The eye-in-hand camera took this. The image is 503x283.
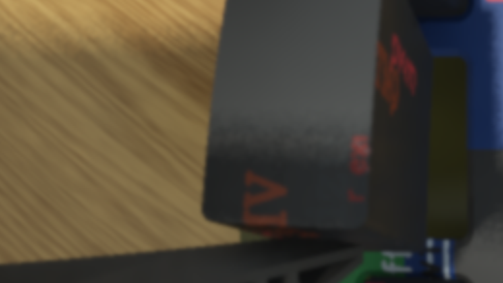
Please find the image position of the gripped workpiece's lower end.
(369, 148)
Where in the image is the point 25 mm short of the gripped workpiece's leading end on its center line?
(343, 125)
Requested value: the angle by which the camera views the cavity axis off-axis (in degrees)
14°
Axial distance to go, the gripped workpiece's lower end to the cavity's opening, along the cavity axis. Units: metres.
Can't tell exactly from nearly end-on: probably 0.0110 to 0.0340 m. A side view would help.
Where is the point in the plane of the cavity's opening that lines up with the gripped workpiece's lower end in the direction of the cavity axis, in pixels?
(397, 142)
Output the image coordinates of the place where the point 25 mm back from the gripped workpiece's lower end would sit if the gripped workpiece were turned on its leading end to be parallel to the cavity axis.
(337, 155)
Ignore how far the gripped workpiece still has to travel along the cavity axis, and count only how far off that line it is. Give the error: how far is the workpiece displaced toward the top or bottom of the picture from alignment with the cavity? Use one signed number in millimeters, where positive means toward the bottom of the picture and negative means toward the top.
-1.8 mm
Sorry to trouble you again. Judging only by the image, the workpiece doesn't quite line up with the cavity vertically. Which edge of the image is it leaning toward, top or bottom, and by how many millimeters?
Top, 1.8 mm
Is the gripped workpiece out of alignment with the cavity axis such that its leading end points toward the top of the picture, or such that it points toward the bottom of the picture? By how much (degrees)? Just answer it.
down, 15°
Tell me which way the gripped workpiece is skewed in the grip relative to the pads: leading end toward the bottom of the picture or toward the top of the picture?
down
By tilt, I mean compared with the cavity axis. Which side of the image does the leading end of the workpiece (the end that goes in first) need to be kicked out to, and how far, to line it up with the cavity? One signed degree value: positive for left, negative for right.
-3°
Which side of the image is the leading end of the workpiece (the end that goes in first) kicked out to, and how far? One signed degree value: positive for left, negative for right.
3°
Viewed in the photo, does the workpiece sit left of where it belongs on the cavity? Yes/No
Yes
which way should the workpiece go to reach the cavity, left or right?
right
